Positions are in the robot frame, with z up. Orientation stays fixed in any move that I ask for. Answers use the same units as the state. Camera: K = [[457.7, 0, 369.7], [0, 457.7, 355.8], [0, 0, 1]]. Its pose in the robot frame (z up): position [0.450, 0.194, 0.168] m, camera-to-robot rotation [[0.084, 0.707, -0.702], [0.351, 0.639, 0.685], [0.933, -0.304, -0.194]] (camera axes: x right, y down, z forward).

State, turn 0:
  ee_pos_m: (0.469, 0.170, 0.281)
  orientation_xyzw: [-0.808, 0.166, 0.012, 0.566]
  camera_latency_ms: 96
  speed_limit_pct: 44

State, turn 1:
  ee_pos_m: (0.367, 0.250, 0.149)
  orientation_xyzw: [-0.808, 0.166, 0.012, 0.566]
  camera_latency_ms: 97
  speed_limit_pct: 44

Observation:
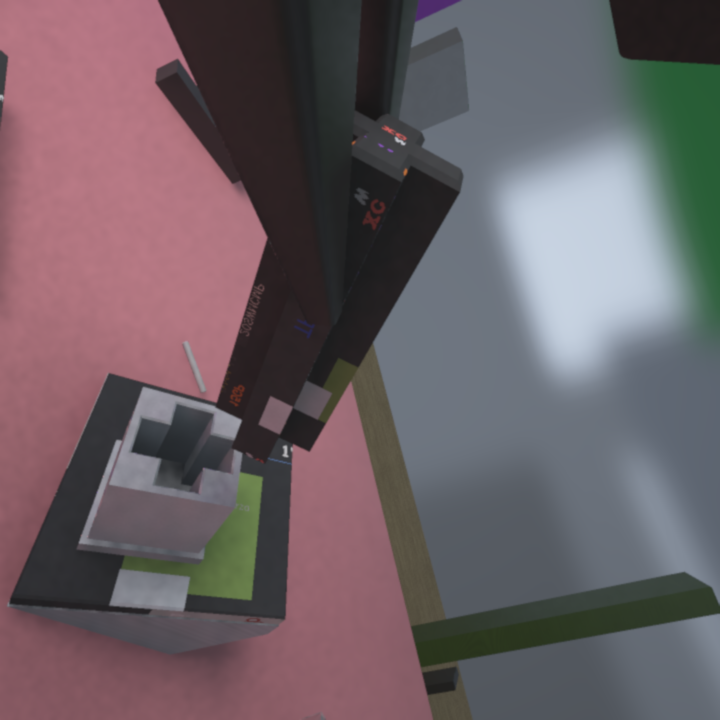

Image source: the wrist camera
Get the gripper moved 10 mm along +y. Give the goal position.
(0.367, 0.260, 0.149)
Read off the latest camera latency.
97 ms
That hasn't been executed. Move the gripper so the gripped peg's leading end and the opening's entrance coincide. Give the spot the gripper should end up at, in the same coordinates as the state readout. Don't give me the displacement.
(0.354, 0.265, 0.107)
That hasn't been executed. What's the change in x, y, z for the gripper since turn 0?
(-0.102, 0.080, -0.132)
